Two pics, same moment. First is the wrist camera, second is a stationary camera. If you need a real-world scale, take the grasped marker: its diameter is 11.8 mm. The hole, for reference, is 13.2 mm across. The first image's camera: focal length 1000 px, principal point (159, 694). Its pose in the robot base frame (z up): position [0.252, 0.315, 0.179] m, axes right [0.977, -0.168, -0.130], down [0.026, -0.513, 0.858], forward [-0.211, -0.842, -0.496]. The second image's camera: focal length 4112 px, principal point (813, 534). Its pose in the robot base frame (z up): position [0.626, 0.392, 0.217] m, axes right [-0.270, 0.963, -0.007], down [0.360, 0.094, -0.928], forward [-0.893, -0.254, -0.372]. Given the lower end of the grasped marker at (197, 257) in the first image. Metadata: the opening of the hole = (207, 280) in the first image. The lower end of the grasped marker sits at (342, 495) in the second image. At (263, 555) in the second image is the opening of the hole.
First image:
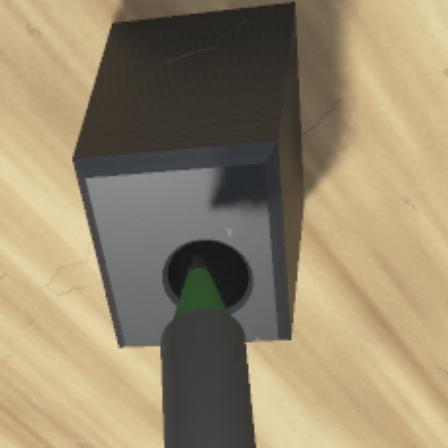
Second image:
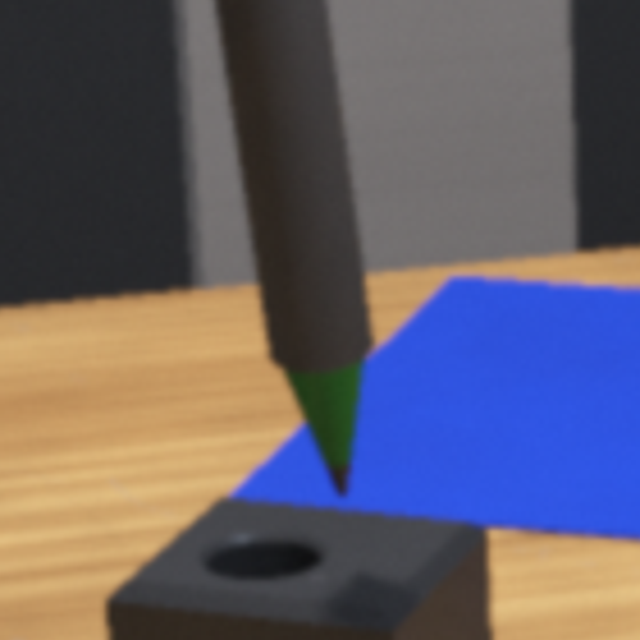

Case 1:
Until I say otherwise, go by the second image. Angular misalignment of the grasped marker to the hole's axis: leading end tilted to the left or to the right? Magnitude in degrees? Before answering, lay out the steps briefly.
Leading end at (342, 495)
50 mm back along its center line: (282, 84)
If it were straight, that would be at (319, 61)
The difference has a component of 38.6 px to the left
At about 9.38 px/mm, that's 38.6 / 9.38 = 4.1 mm
Its tail end leans asin(4.1 / 50) = 5° that way, so its leading end points to the right
Final answer: Right, 5°
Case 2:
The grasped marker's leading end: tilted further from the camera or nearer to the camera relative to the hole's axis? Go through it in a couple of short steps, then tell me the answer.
If it were straight, the grasped marker would be seen about 69° from end-on
It's seen about 61° from end-on
Its tail end leans 69 - 61 = 8° nearer to the camera, so its leading end points further from the camera
Final answer: Further
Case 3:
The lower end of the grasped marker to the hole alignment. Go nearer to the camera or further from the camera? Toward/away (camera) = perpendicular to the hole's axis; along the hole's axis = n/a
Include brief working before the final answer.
The second image: leading end at (342, 495), hole at (263, 555)
The first image: leading end at (197, 257), hole at (207, 280)
Let g be the gap along the axis, d the offset away from the second image's camera, and s the offset to the right in the second image
s ≈ 9.3 mm
In the second image it looks 6.2 mm out along the axis: 0.93 g + 0.37 d = 6.2
In the first image it looks -2.1 mm across the axis (right is positive): -0.78 d - 0.63 s = -2.1
Solving: g = 8.6 mm, d = -4.8 mm
Final answer: Further
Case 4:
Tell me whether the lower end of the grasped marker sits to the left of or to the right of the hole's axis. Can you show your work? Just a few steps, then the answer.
Leading end at (342, 495), hole at (263, 555)
Gap along the axis ≈ 8.7 mm
Pushed straight in, it lands at (346, 566)
Its miss has a component of 82.0 px to the right
Scale that way ≈ 8.85 px/mm
Offset = 82.0 / 8.85 = 9.3 mm
Final answer: Right
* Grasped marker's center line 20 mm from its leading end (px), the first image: (203, 351)
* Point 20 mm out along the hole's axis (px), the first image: (193, 366)
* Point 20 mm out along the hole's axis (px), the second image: (253, 389)
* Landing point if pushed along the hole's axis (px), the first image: (203, 221)
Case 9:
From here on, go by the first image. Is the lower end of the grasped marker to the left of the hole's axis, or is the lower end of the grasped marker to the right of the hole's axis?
Left
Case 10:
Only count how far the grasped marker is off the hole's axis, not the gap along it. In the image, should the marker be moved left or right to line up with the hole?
Right
